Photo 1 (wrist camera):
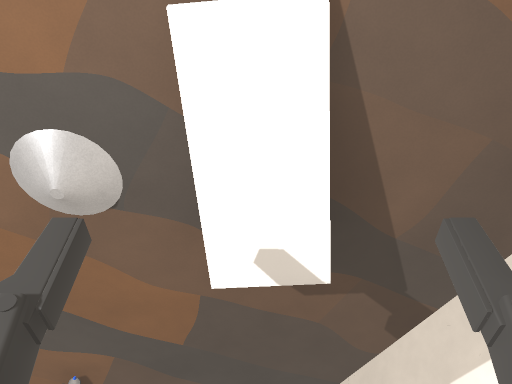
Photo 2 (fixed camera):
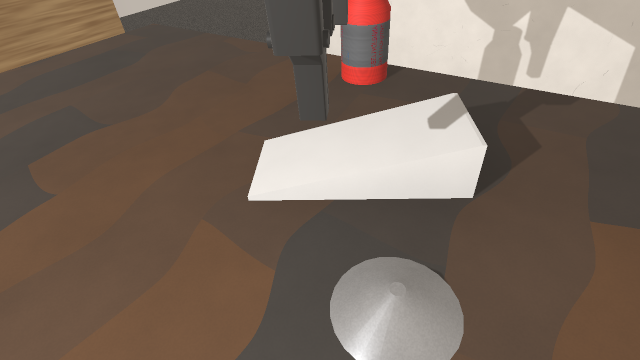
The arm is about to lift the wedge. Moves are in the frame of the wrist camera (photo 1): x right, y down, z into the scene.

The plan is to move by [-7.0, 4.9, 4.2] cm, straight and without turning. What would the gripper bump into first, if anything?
Nothing

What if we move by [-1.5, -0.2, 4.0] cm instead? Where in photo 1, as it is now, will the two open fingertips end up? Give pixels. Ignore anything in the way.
[91, 215] and [356, 215]

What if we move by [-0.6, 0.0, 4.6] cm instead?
[117, 219] and [373, 219]

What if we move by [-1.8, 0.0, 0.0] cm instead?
[26, 228] and [375, 229]
